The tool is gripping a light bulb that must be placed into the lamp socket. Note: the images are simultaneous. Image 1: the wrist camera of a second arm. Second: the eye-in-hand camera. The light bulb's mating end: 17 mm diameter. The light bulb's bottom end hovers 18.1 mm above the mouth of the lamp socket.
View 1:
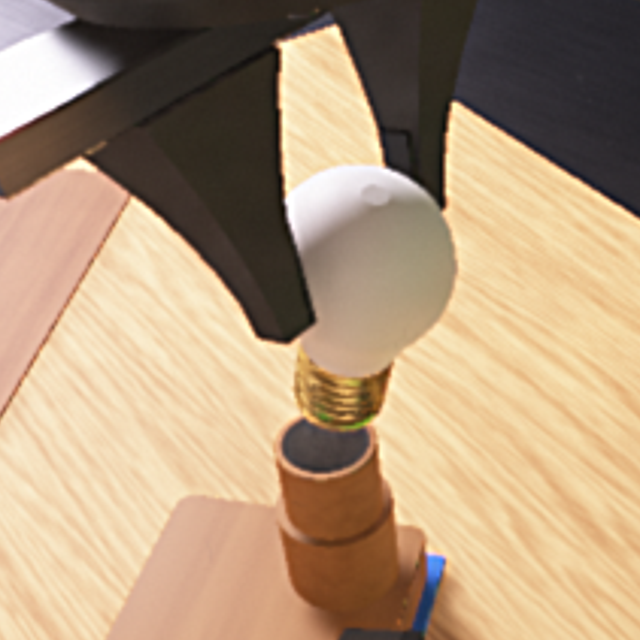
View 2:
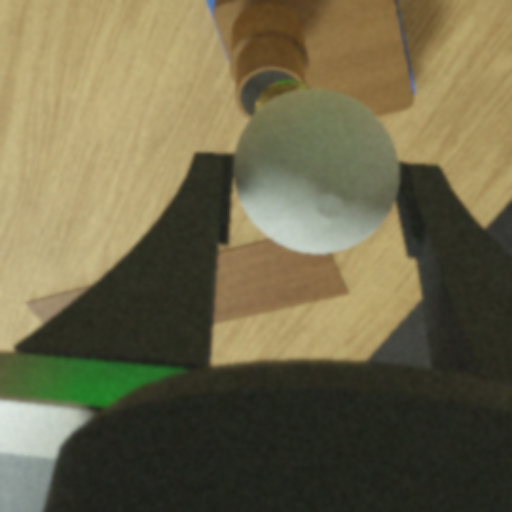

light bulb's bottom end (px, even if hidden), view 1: (338, 396)
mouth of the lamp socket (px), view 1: (325, 442)
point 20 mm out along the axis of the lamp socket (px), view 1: (314, 366)
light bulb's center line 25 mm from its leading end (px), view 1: (354, 307)
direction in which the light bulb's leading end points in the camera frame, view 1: [-0.25, 0.52, 0.81]
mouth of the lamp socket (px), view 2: (271, 97)
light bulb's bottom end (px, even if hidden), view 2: (288, 111)
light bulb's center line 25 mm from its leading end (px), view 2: (304, 147)
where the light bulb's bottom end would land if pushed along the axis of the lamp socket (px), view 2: (283, 74)
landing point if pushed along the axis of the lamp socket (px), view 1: (347, 464)
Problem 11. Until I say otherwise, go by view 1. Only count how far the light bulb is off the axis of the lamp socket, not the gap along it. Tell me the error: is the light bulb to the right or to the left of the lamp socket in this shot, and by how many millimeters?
To the right, 3.7 millimeters
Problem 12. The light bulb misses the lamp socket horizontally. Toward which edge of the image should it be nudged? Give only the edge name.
left
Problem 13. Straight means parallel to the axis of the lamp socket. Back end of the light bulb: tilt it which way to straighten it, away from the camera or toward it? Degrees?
Away from the camera, 13°
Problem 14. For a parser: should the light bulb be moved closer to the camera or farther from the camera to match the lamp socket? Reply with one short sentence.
It should be moved farther from the camera.
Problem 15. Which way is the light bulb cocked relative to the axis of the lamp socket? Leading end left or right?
left
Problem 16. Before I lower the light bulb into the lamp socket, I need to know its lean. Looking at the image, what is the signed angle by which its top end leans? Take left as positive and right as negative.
-10°
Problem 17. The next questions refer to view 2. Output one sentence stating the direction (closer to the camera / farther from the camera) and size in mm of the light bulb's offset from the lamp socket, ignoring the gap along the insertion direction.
The light bulb is 6.9 mm closer to the camera.
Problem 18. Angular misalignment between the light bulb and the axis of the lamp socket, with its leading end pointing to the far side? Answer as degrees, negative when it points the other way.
+16
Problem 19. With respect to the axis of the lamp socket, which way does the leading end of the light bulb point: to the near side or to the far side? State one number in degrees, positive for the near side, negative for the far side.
-16
